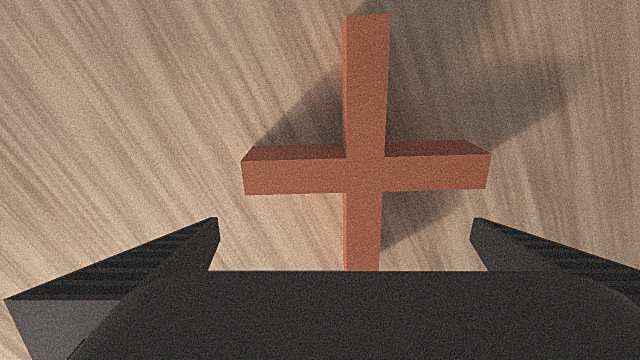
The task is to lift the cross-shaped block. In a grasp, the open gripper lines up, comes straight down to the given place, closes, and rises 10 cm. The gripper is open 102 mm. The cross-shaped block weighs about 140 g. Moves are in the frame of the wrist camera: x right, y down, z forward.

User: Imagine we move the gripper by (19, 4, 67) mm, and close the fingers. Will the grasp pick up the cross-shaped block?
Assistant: Yes

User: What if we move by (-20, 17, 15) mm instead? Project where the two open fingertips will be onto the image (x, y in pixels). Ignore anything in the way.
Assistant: (186, 260) and (410, 260)

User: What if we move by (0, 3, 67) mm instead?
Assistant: (254, 216) and (417, 217)

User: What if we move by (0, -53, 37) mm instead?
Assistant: (242, 116) and (436, 116)

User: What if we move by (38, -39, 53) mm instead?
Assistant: (315, 147) and (491, 147)
